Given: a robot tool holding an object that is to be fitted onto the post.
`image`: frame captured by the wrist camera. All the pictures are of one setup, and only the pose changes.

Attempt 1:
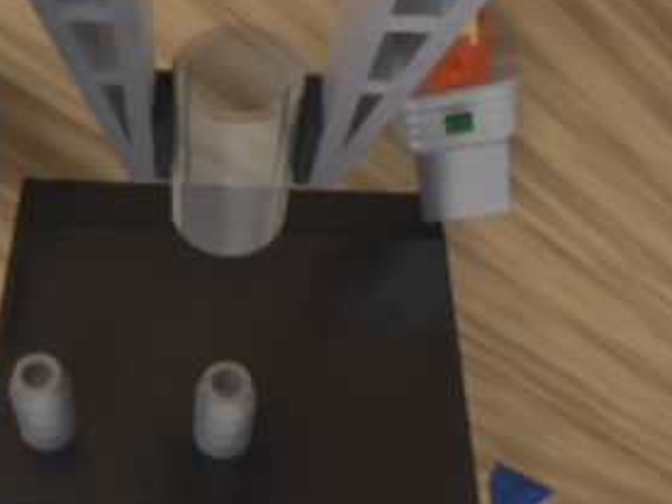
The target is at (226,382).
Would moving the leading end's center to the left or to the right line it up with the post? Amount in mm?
right, 2.1 mm
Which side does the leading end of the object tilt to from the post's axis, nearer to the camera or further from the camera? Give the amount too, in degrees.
further, 2.8°
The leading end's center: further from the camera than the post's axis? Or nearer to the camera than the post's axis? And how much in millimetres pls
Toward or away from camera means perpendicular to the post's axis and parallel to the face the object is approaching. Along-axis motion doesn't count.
nearer, 3.7 mm
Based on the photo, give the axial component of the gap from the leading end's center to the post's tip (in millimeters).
58.6 mm

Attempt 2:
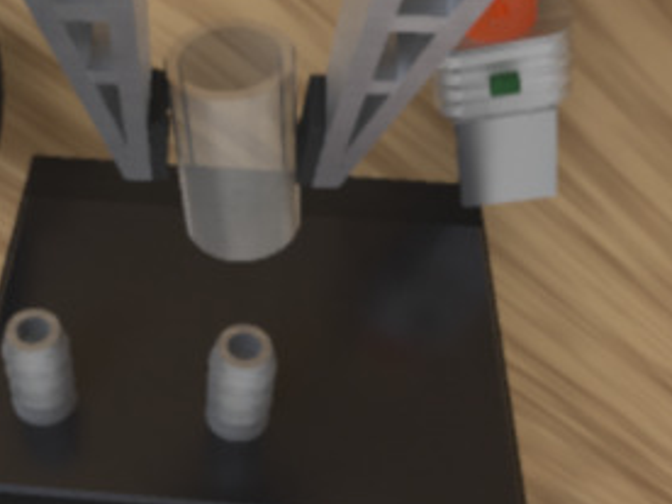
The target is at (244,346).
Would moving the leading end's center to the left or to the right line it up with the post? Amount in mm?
right, 2.1 mm
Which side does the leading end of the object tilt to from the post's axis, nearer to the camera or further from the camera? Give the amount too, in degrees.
nearer, 0.1°
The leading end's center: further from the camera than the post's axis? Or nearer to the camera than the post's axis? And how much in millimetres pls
nearer, 4.8 mm
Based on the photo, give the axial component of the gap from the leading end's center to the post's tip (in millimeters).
37.1 mm

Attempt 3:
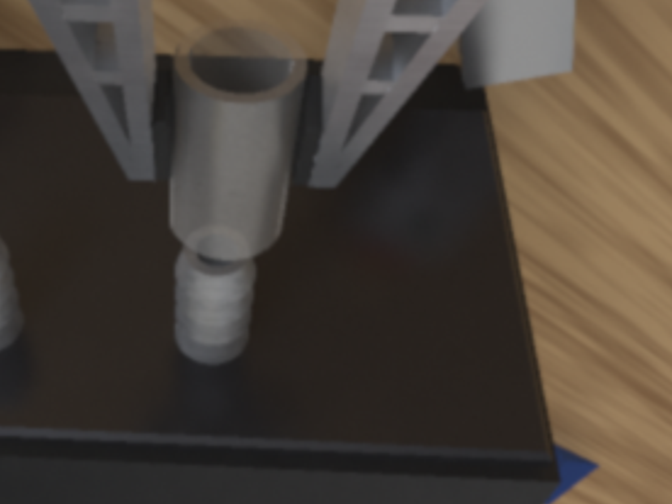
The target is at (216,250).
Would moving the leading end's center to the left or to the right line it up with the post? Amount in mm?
left, 1.0 mm
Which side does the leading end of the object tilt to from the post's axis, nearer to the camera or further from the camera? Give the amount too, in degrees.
nearer, 3.4°
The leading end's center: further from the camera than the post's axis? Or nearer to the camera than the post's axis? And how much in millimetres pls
further, 1.5 mm
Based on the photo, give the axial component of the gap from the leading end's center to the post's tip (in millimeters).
5.5 mm

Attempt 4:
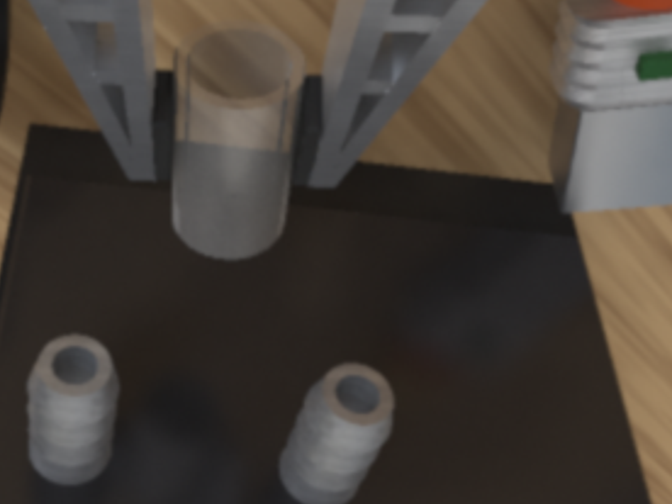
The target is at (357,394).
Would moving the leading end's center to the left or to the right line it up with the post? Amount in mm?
right, 24.4 mm
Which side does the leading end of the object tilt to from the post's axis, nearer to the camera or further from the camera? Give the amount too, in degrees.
further, 3.4°
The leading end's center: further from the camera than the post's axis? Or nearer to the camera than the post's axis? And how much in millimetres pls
further, 18.3 mm
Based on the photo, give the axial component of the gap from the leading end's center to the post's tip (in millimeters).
4.7 mm

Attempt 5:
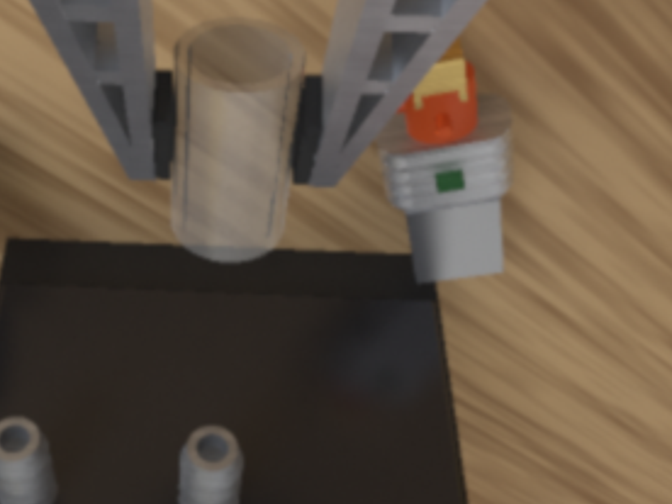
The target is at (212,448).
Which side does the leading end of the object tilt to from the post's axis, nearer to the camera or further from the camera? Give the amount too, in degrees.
nearer, 5.0°
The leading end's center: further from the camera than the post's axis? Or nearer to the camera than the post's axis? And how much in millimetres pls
further, 3.9 mm
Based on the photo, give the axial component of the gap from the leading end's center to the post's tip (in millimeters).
58.8 mm

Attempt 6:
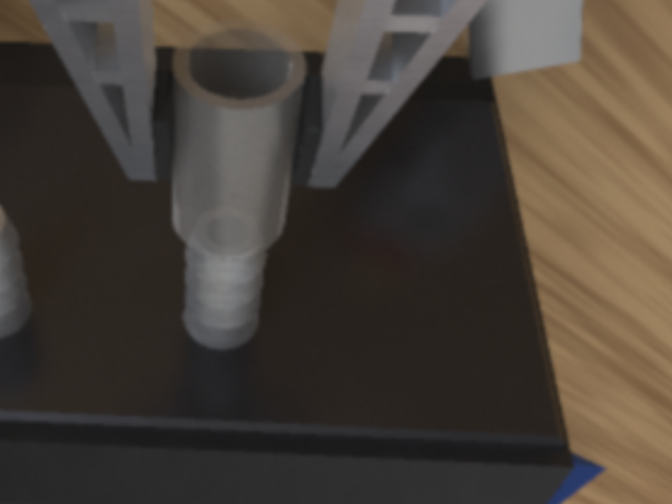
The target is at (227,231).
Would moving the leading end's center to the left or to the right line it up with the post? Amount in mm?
0.0 mm
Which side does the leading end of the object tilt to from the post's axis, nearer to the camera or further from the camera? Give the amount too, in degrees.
0.0°
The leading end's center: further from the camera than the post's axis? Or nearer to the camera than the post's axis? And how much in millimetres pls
0.0 mm
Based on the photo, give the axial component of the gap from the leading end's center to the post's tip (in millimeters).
3.4 mm

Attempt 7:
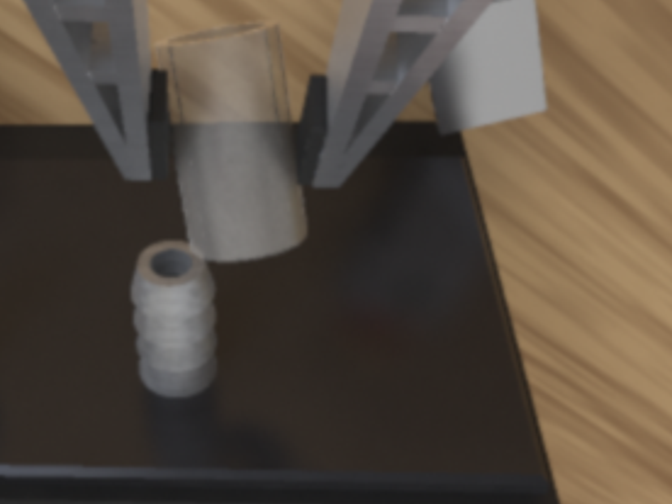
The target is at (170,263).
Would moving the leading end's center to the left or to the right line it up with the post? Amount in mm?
left, 10.8 mm
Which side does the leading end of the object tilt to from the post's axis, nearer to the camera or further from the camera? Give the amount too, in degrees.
nearer, 24.5°
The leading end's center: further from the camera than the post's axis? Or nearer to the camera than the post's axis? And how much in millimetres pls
nearer, 0.5 mm
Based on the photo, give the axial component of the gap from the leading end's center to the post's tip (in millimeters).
3.9 mm
